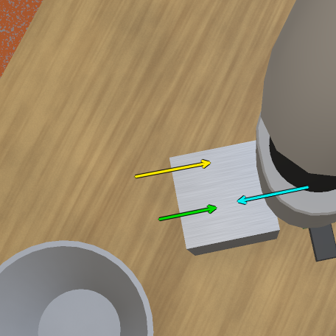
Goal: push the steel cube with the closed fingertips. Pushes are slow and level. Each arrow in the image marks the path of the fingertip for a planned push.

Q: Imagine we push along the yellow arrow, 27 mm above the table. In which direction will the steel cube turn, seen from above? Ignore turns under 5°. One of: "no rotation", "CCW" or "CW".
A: CW
